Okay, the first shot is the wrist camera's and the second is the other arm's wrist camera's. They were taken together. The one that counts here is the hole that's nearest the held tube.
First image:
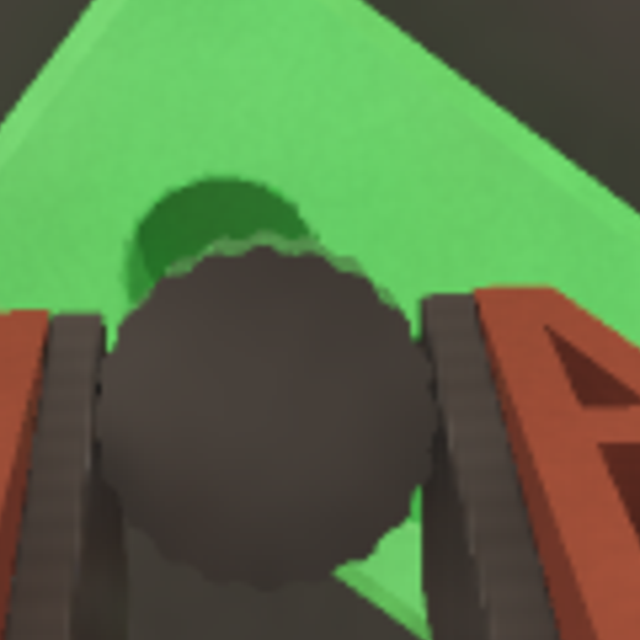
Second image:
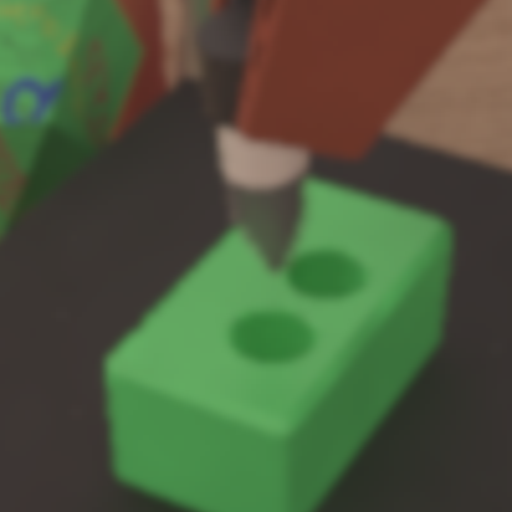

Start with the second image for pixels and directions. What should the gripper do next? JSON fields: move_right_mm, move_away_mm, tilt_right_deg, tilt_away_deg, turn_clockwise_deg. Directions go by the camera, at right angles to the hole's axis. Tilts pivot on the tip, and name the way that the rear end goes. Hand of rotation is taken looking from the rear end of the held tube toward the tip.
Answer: {"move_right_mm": -0.5, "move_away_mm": -3.1, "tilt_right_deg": 6, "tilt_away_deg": 2, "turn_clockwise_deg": 0}
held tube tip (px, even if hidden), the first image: (272, 322)
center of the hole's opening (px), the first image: (223, 276)
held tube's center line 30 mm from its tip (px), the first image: (267, 391)
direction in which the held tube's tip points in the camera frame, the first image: [0.05, -0.07, 1.00]
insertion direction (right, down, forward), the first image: [0.03, -0.17, 0.98]
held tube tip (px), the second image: (277, 270)
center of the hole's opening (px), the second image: (272, 334)
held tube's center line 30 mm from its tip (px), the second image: (256, 86)
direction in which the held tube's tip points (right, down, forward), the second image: [0.13, 0.67, 0.74]
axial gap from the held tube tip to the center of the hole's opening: 9 mm
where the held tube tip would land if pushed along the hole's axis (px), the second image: (276, 320)
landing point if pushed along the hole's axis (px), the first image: (270, 292)
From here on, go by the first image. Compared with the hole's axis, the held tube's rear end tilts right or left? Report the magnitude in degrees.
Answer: left, 1°
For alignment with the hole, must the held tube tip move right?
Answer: no
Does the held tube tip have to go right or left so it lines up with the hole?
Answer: left
